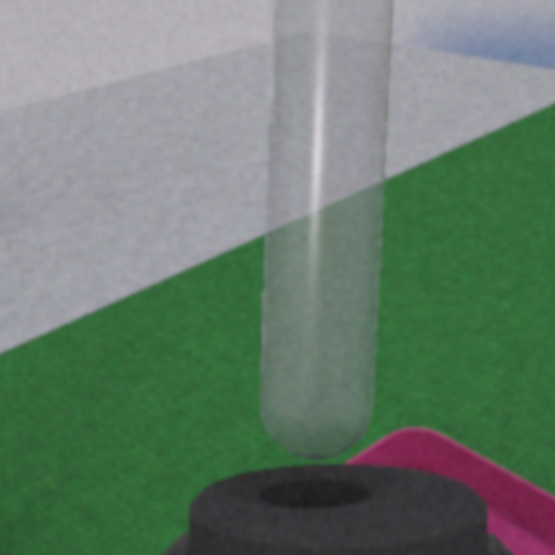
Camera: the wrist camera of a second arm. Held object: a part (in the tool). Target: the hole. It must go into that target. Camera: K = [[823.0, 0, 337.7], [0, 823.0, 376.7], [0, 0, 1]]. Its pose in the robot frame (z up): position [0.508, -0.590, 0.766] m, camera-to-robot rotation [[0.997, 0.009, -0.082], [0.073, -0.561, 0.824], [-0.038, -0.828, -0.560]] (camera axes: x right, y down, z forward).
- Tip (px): (314, 456)
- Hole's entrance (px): (315, 493)
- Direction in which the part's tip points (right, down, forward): [-0.05, 0.99, 0.14]
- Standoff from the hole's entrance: 8.7 mm
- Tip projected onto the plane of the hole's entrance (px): (314, 498)
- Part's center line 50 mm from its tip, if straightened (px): (313, 203)

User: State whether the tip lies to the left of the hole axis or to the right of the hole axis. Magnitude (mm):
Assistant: Left, 0.2 mm

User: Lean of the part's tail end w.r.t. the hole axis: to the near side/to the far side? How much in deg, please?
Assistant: Near side, 2 degrees

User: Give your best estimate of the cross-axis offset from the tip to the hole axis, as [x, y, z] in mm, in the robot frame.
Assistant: [-0.3, 4.1, -2.1]

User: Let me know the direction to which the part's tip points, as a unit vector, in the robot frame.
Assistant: [-0.05, -0.44, -0.89]

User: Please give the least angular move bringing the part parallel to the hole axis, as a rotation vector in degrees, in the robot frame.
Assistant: [-1, -2, 1]
